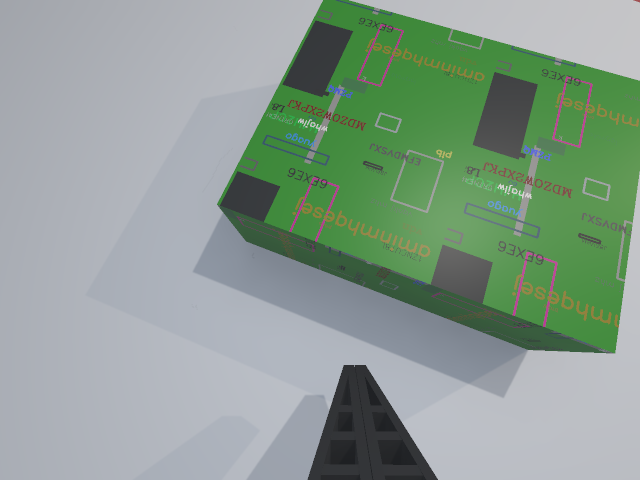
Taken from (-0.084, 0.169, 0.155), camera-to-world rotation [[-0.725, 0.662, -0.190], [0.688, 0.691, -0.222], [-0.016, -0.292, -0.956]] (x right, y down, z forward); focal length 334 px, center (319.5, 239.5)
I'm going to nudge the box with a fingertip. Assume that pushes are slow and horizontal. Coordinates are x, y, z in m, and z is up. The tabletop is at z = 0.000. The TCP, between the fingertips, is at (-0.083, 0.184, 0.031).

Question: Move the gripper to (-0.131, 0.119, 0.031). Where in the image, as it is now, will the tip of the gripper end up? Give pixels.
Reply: (325, 168)

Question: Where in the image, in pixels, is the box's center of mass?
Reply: (426, 171)

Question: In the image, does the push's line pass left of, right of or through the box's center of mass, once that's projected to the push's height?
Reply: Left of it

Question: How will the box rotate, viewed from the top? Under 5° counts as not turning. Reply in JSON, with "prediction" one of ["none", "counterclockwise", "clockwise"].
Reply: {"prediction": "clockwise"}

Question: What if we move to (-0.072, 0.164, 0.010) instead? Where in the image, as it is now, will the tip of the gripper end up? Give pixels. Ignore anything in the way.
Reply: (296, 354)

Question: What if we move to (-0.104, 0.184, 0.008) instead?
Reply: (385, 335)

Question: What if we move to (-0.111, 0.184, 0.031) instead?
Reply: (409, 320)

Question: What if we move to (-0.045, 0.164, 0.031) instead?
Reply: (231, 413)

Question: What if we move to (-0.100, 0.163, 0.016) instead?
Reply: (344, 301)
